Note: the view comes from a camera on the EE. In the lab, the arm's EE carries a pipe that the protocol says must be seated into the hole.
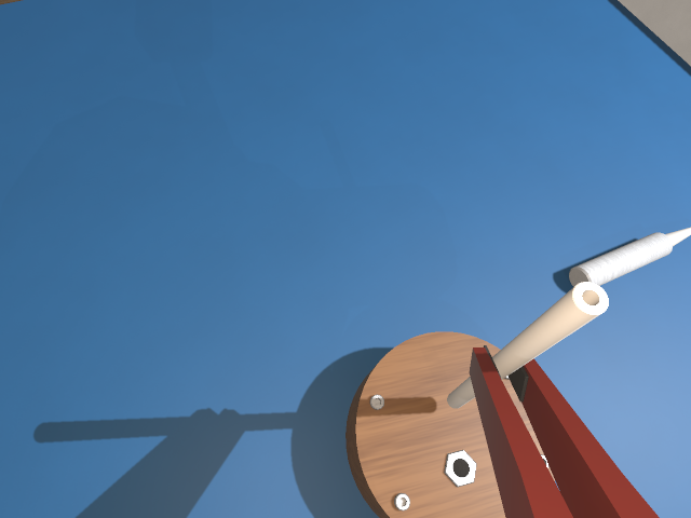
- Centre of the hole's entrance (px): (461, 468)
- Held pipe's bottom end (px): (455, 400)
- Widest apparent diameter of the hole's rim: 20 px
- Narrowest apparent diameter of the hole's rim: 16 px
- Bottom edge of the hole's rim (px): (464, 477)
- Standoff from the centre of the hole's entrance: 9 mm
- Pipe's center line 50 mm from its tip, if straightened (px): (509, 376)
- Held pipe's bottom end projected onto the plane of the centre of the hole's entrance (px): (448, 403)
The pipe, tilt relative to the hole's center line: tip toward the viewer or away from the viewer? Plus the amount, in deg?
Away, 8°
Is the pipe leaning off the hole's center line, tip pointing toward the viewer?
No
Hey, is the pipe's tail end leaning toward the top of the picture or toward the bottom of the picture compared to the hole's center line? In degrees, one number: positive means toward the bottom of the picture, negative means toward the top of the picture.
-2
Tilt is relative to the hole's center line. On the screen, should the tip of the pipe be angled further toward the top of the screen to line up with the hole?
Yes
